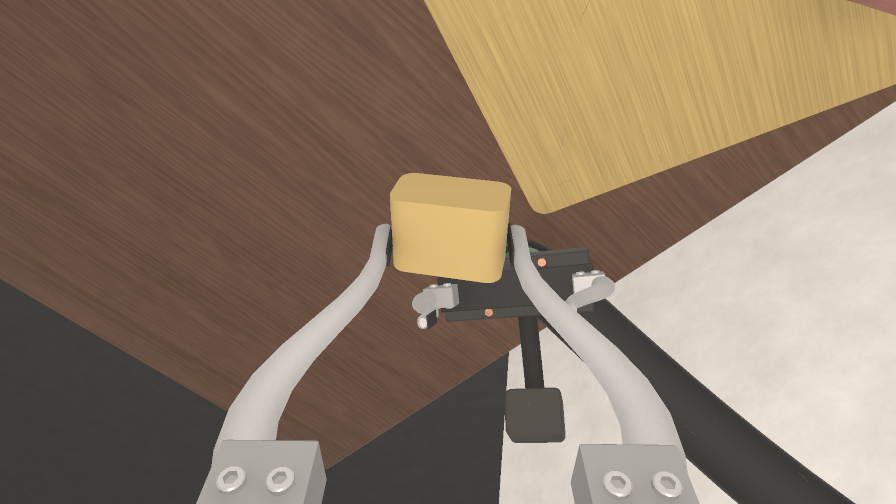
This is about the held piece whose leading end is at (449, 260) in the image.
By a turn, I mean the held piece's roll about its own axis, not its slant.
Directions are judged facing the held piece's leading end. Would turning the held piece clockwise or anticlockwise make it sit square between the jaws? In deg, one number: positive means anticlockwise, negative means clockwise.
-11
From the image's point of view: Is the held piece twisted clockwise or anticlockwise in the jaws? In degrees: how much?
clockwise, 11°
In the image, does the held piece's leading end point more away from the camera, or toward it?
away
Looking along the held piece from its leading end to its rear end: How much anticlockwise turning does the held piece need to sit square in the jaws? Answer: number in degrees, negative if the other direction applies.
-11
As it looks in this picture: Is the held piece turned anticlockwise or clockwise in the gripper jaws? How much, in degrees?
clockwise, 11°
